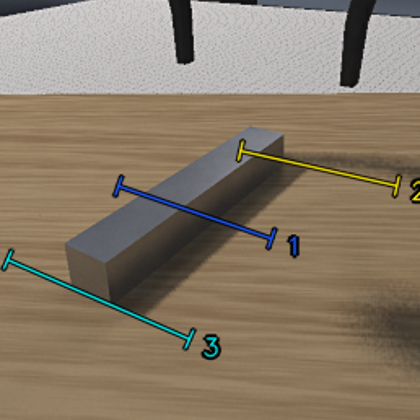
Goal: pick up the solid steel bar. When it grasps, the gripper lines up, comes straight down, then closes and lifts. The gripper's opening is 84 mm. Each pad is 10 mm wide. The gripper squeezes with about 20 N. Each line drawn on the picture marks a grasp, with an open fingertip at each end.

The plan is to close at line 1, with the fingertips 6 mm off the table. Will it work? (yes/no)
yes
